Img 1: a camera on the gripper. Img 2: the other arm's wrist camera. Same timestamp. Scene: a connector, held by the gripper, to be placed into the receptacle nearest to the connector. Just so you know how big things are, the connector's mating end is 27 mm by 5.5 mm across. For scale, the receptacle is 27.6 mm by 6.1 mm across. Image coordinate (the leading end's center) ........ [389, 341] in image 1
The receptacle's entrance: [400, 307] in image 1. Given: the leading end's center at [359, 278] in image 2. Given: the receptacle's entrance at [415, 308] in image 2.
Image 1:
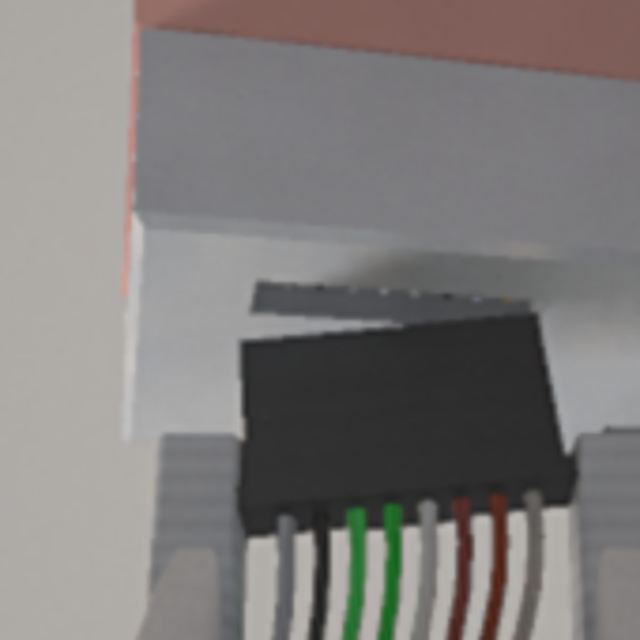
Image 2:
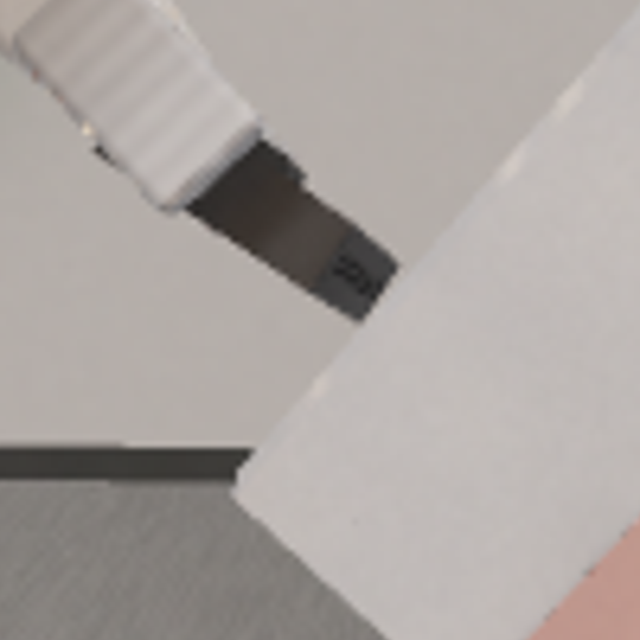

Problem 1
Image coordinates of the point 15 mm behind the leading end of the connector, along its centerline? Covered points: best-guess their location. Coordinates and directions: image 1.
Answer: [406, 484]
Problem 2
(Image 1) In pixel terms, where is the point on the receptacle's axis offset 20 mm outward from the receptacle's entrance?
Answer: [410, 508]
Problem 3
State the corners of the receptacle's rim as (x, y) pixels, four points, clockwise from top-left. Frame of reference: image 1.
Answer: [256, 280], [551, 301], [532, 332], [248, 313]
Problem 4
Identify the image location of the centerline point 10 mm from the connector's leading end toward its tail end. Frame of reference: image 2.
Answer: [242, 199]
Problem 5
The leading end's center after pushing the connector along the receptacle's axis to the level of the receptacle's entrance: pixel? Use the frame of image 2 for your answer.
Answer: [404, 318]
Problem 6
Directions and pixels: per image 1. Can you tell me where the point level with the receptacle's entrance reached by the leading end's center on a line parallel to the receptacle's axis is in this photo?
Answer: [387, 302]
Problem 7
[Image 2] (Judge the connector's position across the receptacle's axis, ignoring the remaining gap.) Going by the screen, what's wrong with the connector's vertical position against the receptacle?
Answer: It's low
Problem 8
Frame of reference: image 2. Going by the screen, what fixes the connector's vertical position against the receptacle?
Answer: Bring it higher
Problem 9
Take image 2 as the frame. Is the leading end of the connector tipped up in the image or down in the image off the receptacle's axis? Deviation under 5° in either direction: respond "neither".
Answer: up
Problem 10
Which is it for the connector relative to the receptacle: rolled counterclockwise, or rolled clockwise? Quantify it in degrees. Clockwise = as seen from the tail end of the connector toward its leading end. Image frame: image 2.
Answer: counterclockwise, 12°
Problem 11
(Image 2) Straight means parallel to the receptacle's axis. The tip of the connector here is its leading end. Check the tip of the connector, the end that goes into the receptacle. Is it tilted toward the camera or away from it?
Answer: Toward the camera
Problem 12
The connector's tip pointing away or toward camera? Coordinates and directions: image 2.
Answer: toward
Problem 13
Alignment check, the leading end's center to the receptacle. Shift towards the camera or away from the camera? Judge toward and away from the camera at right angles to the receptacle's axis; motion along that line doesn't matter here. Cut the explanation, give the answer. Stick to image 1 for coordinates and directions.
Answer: away
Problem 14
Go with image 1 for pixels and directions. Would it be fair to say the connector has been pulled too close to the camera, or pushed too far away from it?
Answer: pulled
